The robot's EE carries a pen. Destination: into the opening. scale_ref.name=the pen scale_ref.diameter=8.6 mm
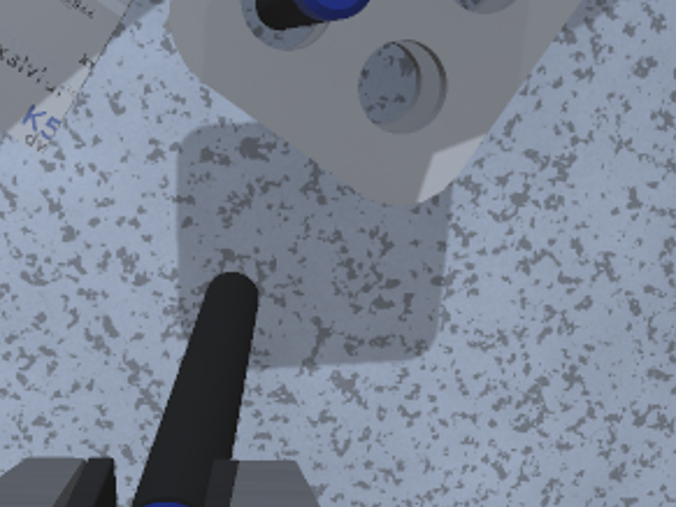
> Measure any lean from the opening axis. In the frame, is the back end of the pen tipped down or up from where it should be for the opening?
down

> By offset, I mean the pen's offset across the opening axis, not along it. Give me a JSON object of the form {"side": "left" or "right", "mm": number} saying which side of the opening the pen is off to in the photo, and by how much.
{"side": "left", "mm": 29}

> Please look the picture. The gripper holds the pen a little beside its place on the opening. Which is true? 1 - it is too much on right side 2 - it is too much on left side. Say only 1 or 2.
2

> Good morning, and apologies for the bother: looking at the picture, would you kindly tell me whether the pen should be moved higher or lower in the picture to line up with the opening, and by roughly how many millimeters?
Higher, by 30 mm

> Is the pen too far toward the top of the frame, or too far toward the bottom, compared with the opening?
Too far toward the bottom

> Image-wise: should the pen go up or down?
Up

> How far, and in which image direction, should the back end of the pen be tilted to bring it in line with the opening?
6° to the right

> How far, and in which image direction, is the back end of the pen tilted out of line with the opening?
6° to the left

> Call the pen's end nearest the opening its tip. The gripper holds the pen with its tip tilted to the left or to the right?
The tip is tilted to the right.
